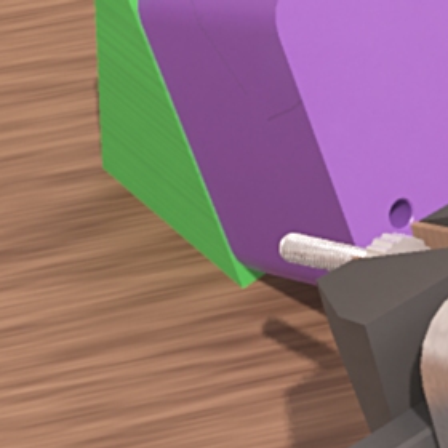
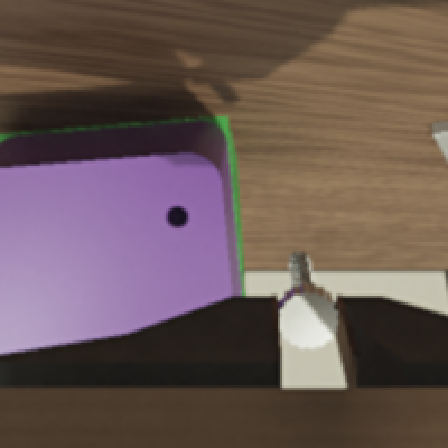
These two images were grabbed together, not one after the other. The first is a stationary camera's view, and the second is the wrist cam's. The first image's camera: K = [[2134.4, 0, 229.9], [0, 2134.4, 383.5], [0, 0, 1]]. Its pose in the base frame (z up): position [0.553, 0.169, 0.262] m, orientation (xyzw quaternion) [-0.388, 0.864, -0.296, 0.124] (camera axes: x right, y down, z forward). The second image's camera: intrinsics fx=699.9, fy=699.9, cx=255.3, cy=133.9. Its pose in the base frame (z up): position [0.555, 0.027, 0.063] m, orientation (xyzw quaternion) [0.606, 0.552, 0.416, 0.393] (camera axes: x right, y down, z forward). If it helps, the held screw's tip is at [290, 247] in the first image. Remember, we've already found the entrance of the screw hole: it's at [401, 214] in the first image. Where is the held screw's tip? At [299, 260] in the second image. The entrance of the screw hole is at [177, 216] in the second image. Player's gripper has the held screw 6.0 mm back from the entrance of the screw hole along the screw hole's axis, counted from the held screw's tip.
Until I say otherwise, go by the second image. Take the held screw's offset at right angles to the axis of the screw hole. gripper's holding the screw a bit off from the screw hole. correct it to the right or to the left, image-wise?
to the left
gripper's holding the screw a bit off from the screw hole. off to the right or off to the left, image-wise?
to the right
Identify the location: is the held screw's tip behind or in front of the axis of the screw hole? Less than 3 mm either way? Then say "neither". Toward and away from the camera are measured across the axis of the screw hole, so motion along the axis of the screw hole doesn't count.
Behind
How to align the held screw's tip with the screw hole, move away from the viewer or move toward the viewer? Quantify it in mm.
5 mm toward
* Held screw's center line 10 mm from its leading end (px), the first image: [335, 257]
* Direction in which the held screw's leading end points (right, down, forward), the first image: [-0.58, -0.19, 0.80]
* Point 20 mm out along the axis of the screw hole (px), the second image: [164, 254]
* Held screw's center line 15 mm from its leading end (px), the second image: [304, 293]
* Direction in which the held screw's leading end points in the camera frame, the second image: [0.00, -0.20, 0.98]
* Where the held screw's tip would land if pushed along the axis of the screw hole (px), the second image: [297, 249]
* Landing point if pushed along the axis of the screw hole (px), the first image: [265, 241]
